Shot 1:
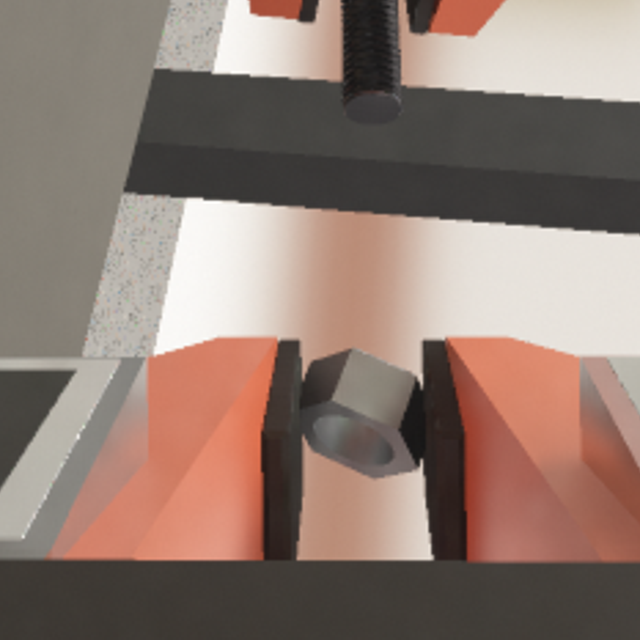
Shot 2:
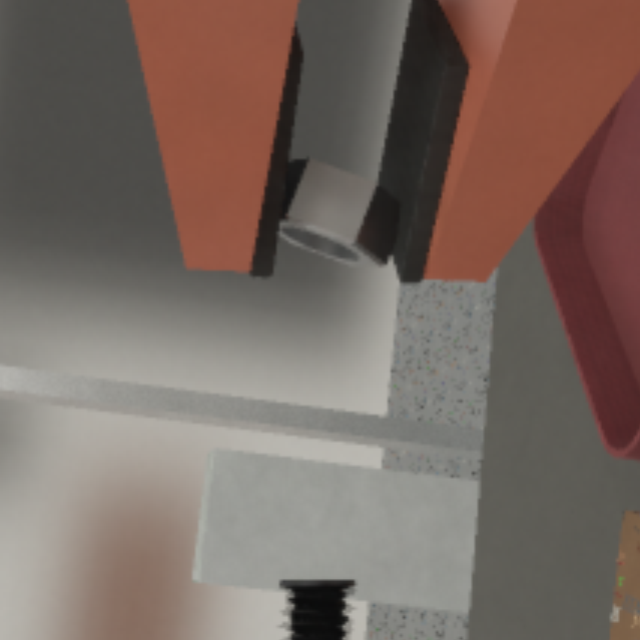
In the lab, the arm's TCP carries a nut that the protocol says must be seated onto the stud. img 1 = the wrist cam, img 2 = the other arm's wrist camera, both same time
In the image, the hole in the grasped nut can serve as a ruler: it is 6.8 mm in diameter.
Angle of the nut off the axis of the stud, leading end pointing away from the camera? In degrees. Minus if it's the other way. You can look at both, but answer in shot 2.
4
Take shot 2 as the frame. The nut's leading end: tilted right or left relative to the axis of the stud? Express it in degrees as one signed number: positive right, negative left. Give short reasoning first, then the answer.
Leading end at x=320, y=243
10 mm back along its center line: x=364, y=130
If it were straight, that would be at x=319, y=125
The difference has a component of 44.8 px right
At about 12.36 px/mm, that's 44.8 / 12.36 = 3.6 mm
Its back end leans asin(3.6 / 10) = 21° that way, so its leading end points left
=> -21
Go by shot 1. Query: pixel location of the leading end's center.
x=373, y=385
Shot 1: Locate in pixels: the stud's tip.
x=372, y=110
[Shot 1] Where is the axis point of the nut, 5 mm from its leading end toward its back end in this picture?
x=353, y=439
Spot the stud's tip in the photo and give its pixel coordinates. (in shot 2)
x=317, y=580
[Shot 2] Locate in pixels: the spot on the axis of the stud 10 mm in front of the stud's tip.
x=317, y=447
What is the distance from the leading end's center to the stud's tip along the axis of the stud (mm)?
26.4
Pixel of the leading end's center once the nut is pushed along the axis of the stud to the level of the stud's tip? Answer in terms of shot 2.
x=321, y=580
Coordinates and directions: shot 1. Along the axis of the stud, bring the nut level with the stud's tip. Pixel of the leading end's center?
x=367, y=116
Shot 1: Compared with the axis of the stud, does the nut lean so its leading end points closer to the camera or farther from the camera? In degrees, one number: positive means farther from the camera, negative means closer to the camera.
9
